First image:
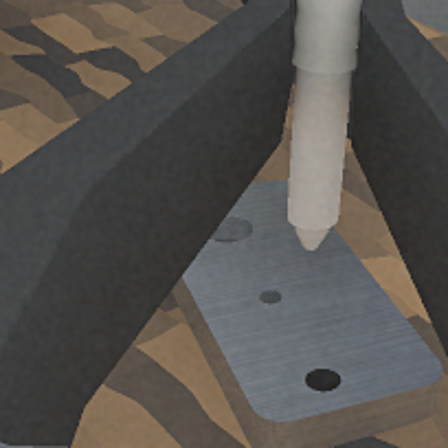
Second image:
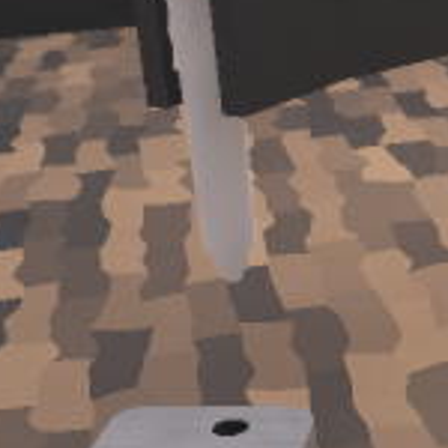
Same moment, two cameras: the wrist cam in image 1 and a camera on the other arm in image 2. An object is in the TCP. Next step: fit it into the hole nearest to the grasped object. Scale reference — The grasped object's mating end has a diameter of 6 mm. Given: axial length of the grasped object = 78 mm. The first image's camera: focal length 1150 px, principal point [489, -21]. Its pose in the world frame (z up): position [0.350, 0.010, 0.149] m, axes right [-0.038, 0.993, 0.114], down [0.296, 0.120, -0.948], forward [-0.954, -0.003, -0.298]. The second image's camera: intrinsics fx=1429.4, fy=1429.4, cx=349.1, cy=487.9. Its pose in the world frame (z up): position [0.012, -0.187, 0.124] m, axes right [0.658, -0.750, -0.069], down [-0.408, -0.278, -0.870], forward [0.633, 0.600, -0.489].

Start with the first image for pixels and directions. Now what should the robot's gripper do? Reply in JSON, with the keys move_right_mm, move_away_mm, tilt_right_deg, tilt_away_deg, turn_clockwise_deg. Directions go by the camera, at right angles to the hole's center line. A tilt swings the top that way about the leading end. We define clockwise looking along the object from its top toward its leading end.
{"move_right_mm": 4.2, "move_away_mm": 0.7, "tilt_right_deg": 0, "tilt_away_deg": 0, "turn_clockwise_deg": 0}
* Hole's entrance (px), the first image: [323, 379]
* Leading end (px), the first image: [310, 246]
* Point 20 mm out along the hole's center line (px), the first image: [330, 288]
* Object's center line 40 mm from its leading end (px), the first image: [326, 40]
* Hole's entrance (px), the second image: [230, 427]
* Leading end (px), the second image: [233, 279]
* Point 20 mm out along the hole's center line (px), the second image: [217, 325]
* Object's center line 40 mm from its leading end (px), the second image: [206, 38]
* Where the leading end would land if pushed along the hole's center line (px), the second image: [251, 430]
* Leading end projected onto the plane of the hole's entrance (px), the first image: [300, 381]

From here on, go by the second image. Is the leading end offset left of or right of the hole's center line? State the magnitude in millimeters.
Right, 3.7 mm

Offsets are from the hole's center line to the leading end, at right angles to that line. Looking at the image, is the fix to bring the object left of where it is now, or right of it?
The fix is to bring it left.

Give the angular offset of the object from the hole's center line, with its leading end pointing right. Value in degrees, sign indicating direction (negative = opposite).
0

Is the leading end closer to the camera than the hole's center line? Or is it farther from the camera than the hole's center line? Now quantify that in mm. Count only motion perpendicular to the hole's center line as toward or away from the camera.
Closer, 2.2 mm

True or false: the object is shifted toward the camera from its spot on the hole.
True
